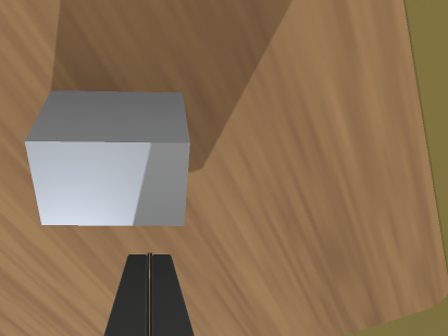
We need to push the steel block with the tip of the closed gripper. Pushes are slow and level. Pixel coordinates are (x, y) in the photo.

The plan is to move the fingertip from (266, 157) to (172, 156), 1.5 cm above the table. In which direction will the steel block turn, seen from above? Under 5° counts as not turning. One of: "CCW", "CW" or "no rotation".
no rotation
